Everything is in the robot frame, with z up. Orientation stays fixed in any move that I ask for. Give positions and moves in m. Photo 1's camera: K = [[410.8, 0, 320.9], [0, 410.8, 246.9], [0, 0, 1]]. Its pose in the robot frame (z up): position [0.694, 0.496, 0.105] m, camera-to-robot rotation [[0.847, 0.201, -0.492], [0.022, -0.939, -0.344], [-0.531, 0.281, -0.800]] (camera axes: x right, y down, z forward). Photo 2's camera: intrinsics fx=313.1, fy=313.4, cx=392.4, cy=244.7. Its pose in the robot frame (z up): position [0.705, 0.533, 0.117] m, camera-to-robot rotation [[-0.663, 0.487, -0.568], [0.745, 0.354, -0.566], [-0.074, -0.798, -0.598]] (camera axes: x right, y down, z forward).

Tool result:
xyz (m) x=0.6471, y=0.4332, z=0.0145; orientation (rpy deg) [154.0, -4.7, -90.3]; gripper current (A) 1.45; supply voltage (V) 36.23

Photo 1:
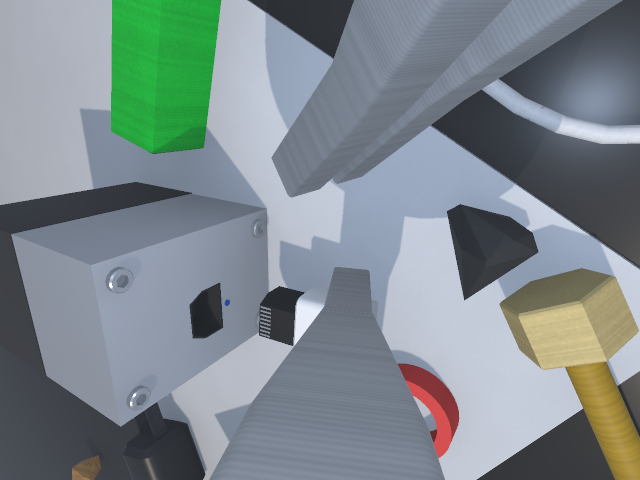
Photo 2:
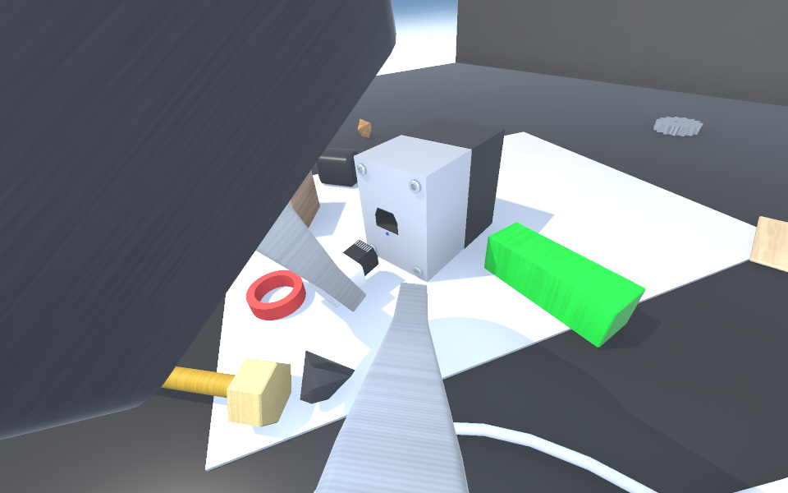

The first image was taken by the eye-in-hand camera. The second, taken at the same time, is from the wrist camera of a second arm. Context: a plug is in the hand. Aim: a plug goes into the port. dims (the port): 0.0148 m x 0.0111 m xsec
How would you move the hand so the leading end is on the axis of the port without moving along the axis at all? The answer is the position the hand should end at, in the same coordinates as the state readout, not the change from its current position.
x=0.6471, y=0.4329, z=0.0246
